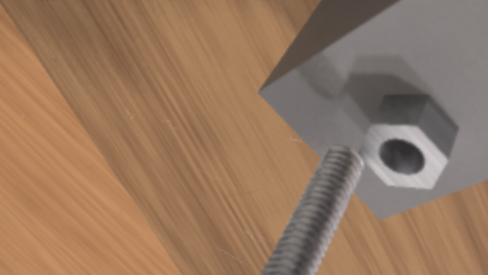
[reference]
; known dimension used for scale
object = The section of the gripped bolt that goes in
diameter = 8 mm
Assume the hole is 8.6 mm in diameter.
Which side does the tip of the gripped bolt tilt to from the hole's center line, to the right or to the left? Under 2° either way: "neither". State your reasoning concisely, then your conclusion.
Tip at [344, 160]
20 mm back along its center line: [305, 238]
If it were straight, that would be at [305, 238]
The difference has a component of 0.0 px to the left
At about 6.07 px/mm, that's 0.0 / 6.07 = 0.0 mm
Its tail end leans asin(0.0 / 20) = 0° that way
=> neither
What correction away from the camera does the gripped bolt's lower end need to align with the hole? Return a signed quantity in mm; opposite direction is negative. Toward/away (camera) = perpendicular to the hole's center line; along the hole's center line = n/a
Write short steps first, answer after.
Tip at [344, 160], hole at [401, 157]
Gap along the axis ≈ 1.1 mm
Pushed straight in, it lands at [346, 156]
Its miss has a component of 22.4 px further from the camera
Scale that way ≈ 3.78 px/mm
Offset = 22.4 / 3.78 = 5.9 mm
=> -5.9
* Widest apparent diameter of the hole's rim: 49 px
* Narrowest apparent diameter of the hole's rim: 33 px
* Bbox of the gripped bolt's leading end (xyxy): [325, 144, 363, 175]
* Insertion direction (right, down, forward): [0.42, -0.55, 0.72]
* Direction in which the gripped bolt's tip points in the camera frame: [0.42, -0.55, 0.72]
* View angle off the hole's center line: 45°
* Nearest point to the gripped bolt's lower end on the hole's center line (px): [400, 161]
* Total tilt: 0°
